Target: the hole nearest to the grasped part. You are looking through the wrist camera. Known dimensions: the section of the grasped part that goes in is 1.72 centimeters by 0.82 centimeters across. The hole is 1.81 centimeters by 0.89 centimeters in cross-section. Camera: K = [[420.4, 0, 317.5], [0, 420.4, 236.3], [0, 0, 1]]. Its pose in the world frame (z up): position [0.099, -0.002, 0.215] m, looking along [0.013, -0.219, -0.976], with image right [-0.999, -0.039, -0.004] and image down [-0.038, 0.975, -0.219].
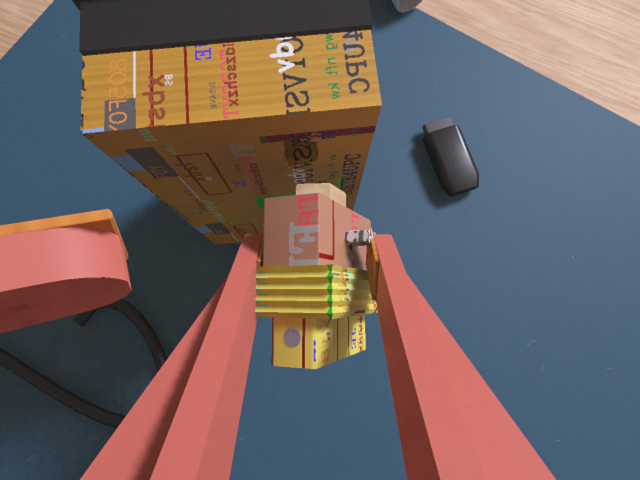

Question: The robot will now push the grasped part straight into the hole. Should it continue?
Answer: Not yet. Tilt the grasped part's back end 5.9° right and 4.8° toward the camera, pivoting on its tip. Twist it 23.8° clockwise, as seen from its back end. Move the grasped part 5.1 mm left. Then push it straight in.

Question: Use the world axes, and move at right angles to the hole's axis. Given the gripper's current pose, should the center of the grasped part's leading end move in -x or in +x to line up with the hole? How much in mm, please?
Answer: +x, 5.1 mm

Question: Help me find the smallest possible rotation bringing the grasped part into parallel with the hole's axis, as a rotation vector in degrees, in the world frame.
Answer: [5, 1, 6]

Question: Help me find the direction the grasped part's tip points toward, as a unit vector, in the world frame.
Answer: [0.04, -1.00, 0.09]

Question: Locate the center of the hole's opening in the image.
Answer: [301, 153]

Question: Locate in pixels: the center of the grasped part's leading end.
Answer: [324, 189]

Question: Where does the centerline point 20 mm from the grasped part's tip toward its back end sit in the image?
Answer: [324, 263]

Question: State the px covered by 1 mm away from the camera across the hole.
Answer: 1.5

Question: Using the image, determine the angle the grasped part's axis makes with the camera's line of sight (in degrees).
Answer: 75.9°

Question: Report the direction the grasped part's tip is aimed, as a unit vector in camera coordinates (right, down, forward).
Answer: [0.00, -0.99, 0.13]

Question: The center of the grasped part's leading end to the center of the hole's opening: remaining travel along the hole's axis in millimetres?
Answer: 11.0 mm

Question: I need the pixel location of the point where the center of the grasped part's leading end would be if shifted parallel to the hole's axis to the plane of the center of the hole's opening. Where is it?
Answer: [319, 151]

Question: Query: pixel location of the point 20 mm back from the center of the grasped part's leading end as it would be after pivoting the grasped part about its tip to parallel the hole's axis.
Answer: [332, 262]
